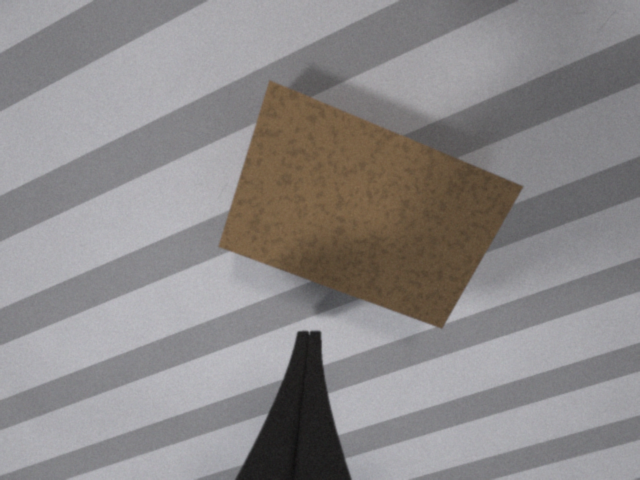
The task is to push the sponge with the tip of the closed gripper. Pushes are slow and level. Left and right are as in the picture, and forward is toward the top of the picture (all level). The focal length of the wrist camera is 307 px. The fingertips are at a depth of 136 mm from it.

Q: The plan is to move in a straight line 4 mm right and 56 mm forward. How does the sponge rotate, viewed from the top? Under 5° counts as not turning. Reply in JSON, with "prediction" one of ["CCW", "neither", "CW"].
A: {"prediction": "CW"}

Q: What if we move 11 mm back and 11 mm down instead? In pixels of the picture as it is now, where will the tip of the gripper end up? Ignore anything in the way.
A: (311, 342)
